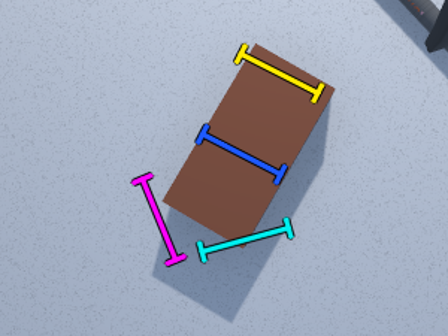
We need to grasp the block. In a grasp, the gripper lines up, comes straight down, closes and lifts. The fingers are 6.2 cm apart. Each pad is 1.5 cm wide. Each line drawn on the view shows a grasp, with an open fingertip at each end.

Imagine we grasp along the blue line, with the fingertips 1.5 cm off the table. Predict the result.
A finger hits the block on the way in.
